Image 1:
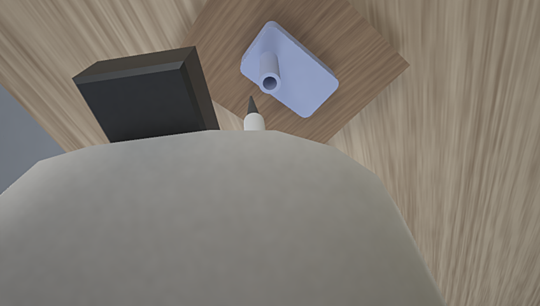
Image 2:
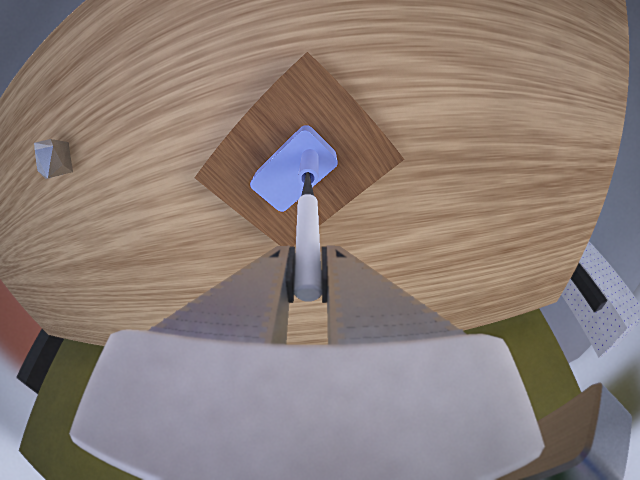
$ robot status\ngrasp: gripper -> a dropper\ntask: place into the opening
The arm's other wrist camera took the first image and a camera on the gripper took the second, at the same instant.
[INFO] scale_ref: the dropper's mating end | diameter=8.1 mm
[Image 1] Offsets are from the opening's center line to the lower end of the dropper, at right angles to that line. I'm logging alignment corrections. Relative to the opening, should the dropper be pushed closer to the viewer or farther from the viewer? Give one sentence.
It should be pushed closer to the viewer.
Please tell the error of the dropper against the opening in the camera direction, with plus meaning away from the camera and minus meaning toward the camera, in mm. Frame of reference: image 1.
+1 mm
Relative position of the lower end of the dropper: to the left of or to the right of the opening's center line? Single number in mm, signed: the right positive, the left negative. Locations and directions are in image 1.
-12
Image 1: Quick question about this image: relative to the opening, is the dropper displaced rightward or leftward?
It's displaced leftward.
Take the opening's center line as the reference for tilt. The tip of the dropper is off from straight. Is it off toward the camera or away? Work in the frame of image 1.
away
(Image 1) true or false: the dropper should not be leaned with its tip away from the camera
true
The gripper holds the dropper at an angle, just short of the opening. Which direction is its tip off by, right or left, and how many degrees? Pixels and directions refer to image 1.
Left, 5 degrees
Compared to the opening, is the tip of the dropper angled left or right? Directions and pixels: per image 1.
Left.
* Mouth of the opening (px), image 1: [269, 83]
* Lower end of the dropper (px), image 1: [250, 96]
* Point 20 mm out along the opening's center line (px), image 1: [270, 96]
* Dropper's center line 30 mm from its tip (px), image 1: [253, 118]
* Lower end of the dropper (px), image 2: [307, 172]
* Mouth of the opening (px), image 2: [307, 178]
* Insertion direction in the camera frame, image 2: [0.00, -0.60, 0.80]
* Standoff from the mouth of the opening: 19 mm
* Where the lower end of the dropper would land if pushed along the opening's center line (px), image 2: [308, 162]
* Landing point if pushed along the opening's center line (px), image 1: [251, 84]
